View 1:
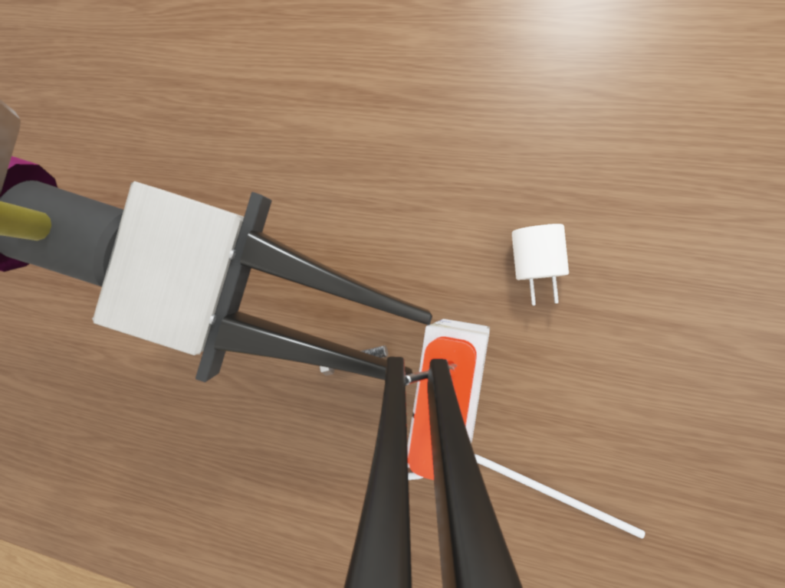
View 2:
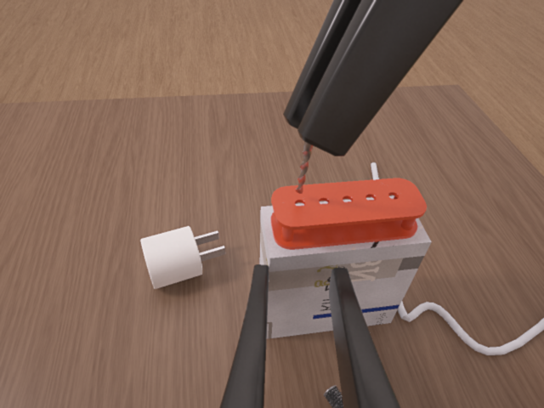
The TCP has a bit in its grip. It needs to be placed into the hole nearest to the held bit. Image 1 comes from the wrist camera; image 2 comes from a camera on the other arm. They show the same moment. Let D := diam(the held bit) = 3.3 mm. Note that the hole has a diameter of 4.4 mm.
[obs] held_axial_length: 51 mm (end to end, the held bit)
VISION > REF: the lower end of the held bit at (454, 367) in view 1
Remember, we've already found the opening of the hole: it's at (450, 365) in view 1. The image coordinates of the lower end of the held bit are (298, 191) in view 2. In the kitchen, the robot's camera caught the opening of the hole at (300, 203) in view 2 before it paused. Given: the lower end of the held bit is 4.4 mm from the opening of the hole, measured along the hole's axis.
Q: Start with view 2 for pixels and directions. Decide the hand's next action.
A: Swing the bit's back end 3 deg left and 14 deg farther from the camera, pivoting on its leading end. Move the bit 1 mm right and 2 mm closer to the camera. Then push it straight in.
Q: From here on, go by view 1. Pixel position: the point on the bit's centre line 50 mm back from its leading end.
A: (406, 380)
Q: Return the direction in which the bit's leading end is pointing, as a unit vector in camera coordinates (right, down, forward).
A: [0.45, 0.05, 0.89]
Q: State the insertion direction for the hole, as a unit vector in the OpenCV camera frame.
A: [0.23, 0.00, 0.97]
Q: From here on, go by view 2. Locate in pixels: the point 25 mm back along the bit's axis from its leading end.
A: (306, 153)
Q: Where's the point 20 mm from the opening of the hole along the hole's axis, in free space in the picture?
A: (304, 165)
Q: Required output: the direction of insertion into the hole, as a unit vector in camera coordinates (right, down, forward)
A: [-0.05, 0.69, 0.72]
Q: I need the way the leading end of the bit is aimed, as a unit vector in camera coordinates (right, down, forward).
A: [-0.07, 0.50, 0.86]
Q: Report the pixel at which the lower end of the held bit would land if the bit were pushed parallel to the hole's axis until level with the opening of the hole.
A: (297, 199)
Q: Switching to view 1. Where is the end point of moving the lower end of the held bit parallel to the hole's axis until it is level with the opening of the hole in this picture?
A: (455, 365)
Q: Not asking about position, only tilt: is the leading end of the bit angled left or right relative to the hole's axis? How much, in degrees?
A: Right, 14 deg
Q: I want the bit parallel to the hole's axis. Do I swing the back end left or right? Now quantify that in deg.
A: Right, 14 deg
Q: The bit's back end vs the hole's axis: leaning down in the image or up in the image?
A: Up
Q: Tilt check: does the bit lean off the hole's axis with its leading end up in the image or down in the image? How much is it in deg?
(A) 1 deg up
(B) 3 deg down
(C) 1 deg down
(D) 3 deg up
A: B
